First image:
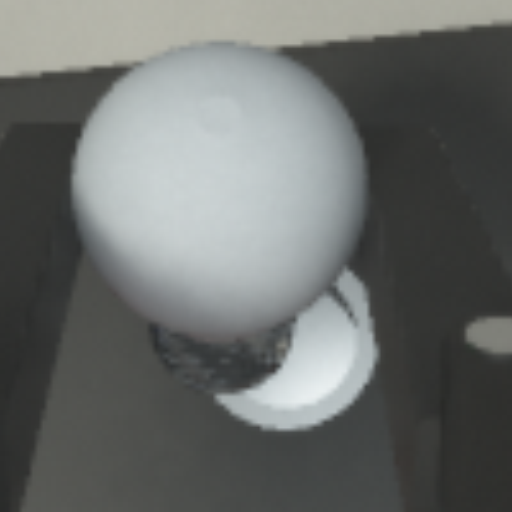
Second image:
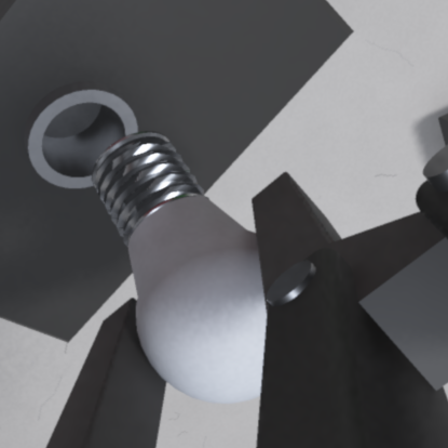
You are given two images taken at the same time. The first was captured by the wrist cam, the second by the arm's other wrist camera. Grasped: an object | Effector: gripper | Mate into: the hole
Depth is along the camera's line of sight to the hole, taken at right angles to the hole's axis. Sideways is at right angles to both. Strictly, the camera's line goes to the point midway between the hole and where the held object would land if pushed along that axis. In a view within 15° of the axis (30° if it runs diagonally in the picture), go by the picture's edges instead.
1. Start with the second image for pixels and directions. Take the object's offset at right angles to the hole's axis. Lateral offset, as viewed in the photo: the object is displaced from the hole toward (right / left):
Right
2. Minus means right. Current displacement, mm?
-4.8 mm
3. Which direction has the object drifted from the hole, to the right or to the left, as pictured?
It has drifted to the right.
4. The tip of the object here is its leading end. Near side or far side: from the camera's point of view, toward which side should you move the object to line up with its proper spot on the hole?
Far side
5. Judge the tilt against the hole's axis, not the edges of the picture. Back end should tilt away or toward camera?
toward
